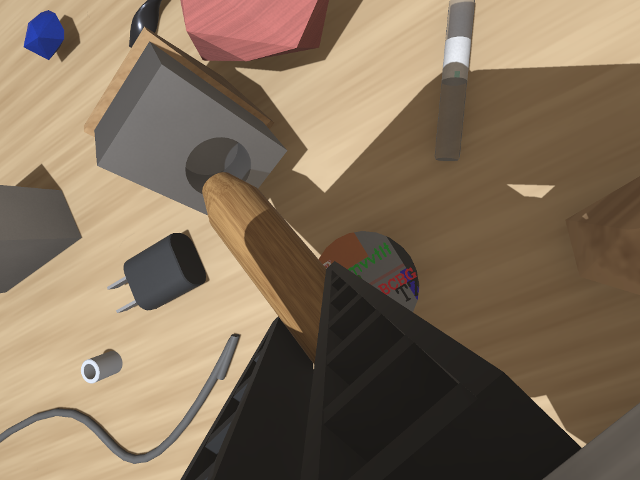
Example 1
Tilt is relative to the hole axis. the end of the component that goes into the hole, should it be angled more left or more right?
right

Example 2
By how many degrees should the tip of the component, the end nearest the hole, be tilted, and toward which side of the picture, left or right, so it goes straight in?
9° to the right

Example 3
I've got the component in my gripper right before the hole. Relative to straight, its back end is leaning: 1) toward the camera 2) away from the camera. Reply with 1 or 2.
2

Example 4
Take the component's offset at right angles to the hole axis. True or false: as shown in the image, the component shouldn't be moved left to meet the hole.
True

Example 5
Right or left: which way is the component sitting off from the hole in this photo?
left
